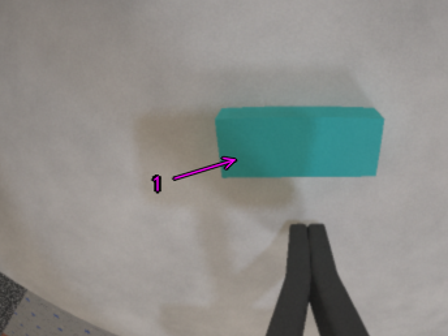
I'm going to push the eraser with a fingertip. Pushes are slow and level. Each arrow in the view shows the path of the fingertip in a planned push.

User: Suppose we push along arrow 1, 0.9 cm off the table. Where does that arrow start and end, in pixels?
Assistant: From (174, 178) to (234, 160)

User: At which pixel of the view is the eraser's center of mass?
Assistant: (299, 141)

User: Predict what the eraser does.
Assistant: It slides along with almost no turn.
